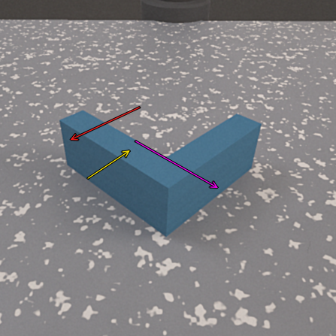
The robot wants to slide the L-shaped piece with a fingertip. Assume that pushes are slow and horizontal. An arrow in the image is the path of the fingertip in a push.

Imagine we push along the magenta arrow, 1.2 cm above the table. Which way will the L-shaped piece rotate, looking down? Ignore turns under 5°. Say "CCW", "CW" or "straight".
CW
